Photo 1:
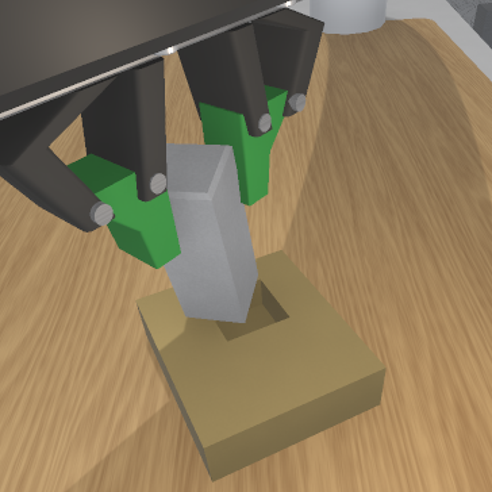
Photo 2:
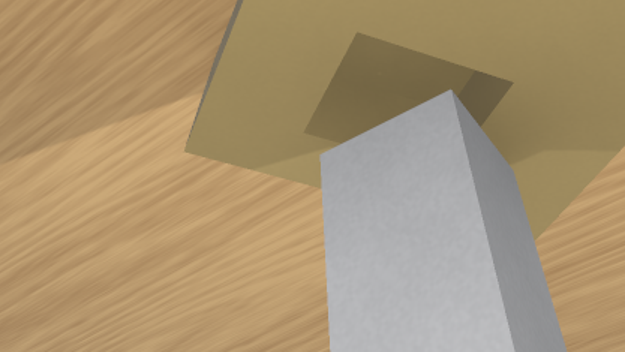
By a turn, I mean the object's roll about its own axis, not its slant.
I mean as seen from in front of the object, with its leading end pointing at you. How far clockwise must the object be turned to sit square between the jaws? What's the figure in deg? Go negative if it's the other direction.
-27

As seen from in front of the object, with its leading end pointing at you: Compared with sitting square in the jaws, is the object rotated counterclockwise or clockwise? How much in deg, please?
27° clockwise

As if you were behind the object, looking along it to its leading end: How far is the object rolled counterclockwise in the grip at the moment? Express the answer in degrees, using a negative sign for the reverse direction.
27

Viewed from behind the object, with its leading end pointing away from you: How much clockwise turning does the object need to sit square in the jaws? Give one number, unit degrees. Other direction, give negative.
27
